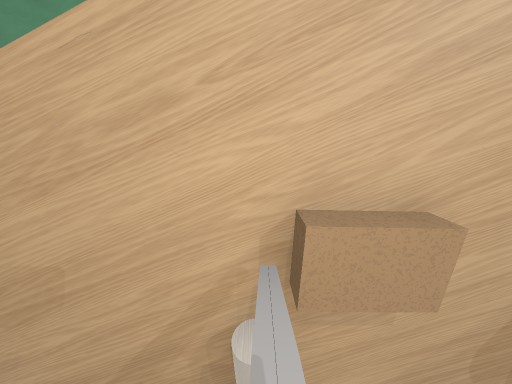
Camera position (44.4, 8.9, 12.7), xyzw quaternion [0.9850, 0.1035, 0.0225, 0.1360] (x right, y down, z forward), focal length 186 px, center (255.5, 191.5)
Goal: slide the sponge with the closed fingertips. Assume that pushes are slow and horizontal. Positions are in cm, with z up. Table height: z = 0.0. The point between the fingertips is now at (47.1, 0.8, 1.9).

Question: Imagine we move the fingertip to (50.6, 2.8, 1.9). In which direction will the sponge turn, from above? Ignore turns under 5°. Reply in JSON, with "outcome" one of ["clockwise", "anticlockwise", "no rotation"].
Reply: {"outcome": "clockwise"}

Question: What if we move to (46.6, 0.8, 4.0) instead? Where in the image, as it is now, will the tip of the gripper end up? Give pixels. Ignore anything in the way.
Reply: (261, 291)

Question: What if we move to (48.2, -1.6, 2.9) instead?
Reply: (276, 310)

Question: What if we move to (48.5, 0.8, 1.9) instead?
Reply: (287, 271)
